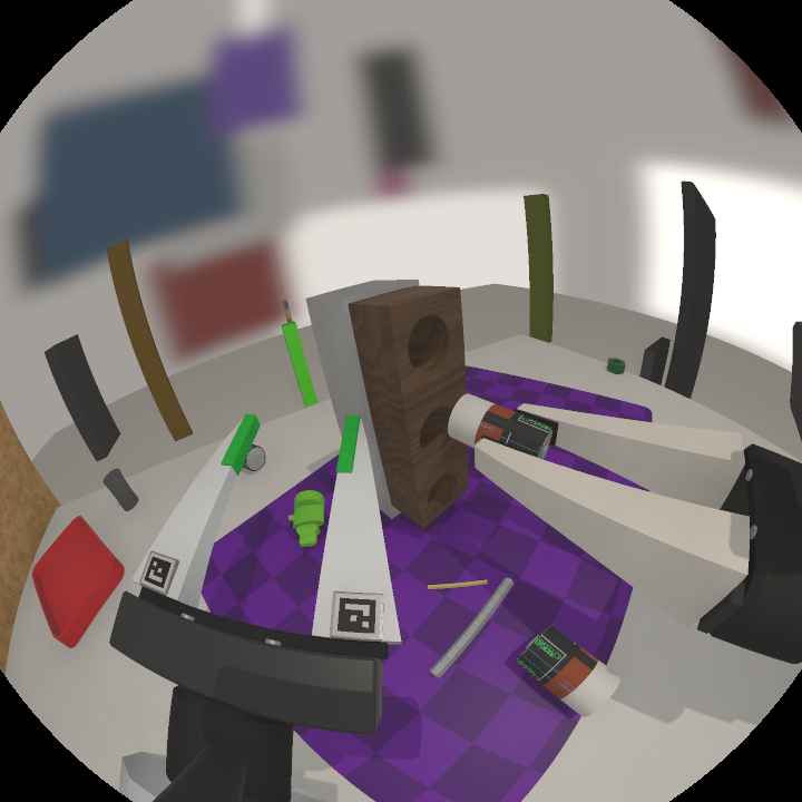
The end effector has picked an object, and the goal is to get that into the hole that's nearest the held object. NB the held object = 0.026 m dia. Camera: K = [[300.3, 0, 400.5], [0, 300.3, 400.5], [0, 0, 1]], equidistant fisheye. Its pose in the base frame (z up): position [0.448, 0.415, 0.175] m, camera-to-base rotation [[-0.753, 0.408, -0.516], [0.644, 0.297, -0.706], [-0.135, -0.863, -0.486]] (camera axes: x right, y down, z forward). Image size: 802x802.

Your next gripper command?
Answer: Tilt the object's back end 9° closer to the camera, pivoting on its tip. Shift the object 12.1 mm down in the image and 11.0 mm closer to the camera. Then guide it straight in.

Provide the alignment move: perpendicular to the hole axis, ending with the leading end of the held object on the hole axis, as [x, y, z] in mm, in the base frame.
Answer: [16.3, 0.2, -1.4]

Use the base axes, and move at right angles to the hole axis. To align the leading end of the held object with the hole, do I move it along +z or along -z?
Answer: -z

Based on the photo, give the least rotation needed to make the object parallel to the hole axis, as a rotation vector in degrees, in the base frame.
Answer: [7, 0, -7]

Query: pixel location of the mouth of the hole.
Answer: [438, 430]

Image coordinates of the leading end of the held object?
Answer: [460, 415]

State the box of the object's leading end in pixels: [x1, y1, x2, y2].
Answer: [447, 393, 472, 437]

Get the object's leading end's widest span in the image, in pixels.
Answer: 47 px

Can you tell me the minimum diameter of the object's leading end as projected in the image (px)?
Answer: 19 px

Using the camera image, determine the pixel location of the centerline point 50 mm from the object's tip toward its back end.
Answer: [543, 451]

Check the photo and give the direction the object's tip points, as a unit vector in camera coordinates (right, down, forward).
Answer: [-0.74, -0.34, 0.57]

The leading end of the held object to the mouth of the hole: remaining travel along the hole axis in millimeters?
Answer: 2.0 mm

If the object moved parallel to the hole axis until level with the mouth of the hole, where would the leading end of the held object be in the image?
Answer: [457, 414]

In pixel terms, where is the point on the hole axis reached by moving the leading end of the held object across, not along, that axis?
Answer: [440, 431]
